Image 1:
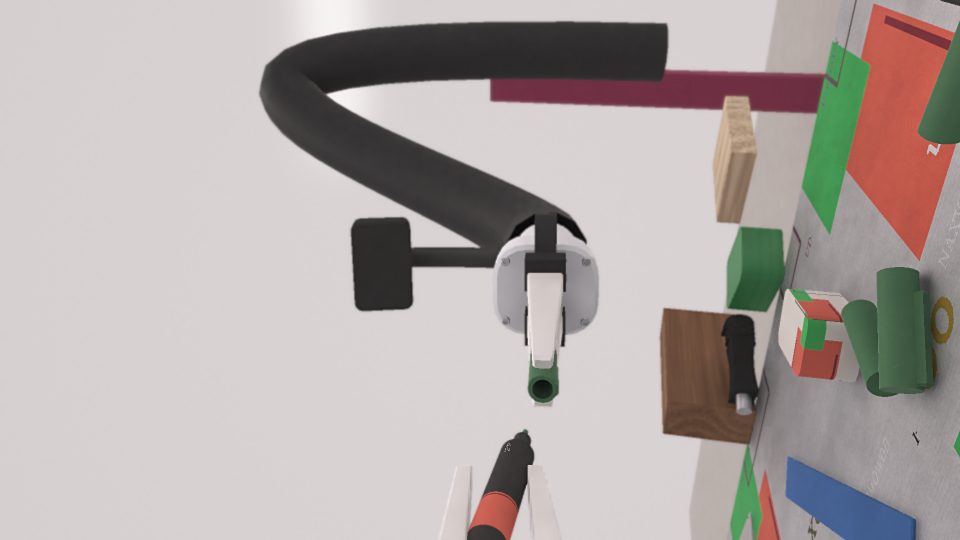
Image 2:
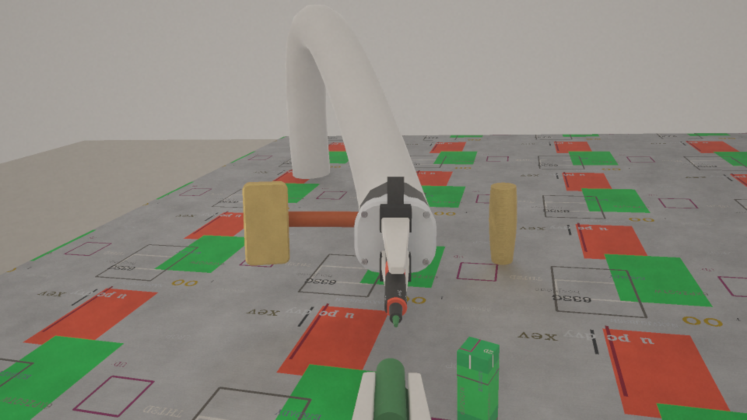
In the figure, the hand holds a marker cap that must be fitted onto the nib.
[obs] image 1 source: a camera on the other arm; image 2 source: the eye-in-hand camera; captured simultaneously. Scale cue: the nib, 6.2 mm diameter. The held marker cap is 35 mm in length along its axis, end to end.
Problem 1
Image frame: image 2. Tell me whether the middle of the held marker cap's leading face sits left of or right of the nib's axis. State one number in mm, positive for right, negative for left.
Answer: -2.3
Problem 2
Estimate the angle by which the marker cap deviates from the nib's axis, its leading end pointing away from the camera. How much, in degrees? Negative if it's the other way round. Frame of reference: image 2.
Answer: 7
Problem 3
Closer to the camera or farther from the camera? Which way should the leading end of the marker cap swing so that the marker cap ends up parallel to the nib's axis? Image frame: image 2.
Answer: Closer
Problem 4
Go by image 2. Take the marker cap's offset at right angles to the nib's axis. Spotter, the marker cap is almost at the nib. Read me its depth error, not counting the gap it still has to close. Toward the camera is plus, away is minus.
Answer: -1.5 mm
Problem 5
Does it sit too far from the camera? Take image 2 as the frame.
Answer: Yes.
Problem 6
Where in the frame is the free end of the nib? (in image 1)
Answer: (525, 431)
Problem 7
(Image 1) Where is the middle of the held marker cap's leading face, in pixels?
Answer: (542, 389)
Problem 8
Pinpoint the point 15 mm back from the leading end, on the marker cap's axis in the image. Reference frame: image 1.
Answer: (543, 373)
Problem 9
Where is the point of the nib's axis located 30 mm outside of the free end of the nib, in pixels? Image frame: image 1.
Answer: (538, 393)
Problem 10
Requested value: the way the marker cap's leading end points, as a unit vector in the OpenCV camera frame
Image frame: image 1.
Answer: [-0.10, 0.24, -0.97]
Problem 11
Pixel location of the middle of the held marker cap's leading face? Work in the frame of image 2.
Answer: (390, 370)
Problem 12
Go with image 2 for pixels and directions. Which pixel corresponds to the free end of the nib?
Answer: (395, 325)
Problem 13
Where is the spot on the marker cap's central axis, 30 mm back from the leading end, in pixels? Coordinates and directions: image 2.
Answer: (390, 418)
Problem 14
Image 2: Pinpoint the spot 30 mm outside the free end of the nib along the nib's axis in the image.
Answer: (396, 369)
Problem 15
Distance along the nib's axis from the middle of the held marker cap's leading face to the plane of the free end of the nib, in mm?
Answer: 29.1 mm
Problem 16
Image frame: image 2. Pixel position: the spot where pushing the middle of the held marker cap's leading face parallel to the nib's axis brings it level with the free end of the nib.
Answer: (390, 328)
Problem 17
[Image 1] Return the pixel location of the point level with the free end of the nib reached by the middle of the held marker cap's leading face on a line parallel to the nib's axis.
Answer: (530, 425)
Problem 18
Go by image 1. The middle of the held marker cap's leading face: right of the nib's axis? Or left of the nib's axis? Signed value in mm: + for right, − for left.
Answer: 0.8
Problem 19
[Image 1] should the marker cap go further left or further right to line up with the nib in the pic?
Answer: further left
